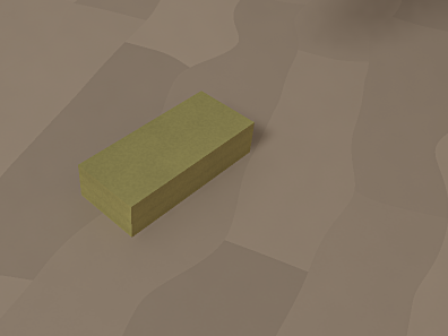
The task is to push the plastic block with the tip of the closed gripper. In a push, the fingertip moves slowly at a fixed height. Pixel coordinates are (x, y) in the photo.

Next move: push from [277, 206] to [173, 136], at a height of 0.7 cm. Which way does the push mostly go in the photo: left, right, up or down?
left

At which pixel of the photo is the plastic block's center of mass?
[169, 158]

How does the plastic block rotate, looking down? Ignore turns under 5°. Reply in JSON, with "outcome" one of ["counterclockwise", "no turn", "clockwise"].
{"outcome": "counterclockwise"}
